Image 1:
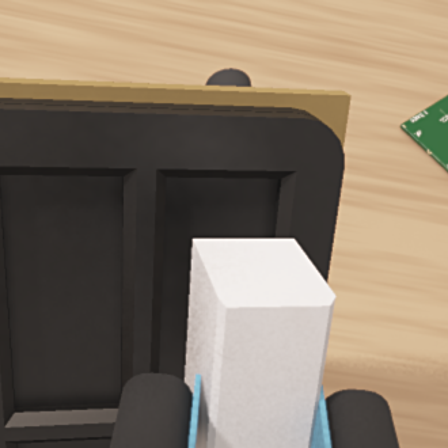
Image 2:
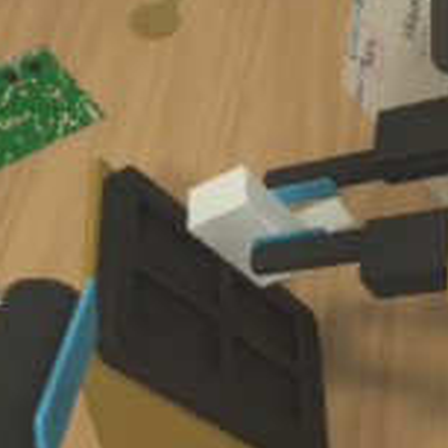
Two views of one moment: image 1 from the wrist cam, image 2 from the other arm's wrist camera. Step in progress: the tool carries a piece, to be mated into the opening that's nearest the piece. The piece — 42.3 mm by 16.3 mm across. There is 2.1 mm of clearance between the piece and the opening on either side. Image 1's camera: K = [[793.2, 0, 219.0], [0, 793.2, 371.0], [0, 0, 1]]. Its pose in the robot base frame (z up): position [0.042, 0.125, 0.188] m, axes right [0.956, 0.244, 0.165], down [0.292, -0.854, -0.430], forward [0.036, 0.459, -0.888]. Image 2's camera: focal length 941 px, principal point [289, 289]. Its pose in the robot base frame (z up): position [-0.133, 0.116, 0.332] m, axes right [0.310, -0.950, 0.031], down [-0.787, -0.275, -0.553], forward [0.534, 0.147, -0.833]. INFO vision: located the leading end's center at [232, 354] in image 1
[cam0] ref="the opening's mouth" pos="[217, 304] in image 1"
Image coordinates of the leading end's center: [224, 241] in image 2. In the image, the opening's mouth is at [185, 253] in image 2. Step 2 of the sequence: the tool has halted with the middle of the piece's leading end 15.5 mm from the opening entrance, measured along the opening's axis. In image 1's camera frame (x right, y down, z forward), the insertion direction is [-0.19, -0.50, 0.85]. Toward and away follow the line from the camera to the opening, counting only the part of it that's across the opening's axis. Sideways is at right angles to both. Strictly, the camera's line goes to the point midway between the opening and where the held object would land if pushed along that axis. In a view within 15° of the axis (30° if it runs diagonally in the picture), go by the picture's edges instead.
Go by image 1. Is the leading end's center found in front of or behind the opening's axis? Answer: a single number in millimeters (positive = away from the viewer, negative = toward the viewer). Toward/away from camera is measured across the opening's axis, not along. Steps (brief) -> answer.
Image 1: leading end at [232, 354], opening at [217, 304]
Image 2: leading end at [224, 241], opening at [185, 253]
Let g be the gap along the axis, d the offset away from image 1's camera, and s the offset to the right in image 1
s ≈ -1.1 mm
In image 1 it looks 8.7 mm out along the axis: 0.46 g + 0.89 d + 0.01 s = 8.7
In image 2 it looks 14.0 mm out along the axis: 0.86 g + 0.48 d + 0.15 s = 14.0
Solving: g = 15.5 mm, d = 1.8 mm
=> 1.8
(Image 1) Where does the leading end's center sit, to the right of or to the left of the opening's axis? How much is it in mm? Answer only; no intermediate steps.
Left, 1.1 mm
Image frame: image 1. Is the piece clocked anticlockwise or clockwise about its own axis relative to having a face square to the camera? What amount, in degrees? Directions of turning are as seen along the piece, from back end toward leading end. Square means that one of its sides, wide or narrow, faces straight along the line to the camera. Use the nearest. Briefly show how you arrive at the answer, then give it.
Across its leading end, its midline runs from [190, 355] to [272, 352]
Square to the camera, that would run from [193, 370] to [270, 338]
So it's rolled about 24° clockwise
=> Clockwise, 24°
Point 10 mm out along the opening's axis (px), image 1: [228, 328]
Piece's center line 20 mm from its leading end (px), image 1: [258, 418]
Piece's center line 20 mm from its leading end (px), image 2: [272, 220]
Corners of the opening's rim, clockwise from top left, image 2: [143, 197], [223, 260], [224, 306], [140, 245]
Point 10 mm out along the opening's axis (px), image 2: [207, 243]
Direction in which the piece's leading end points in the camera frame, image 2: [-0.84, 0.33, 0.43]
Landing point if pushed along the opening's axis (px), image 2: [188, 256]
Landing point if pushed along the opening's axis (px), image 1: [215, 314]
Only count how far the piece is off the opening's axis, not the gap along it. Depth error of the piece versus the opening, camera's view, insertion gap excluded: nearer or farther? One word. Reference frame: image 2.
farther
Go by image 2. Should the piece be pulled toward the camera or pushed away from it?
pulled
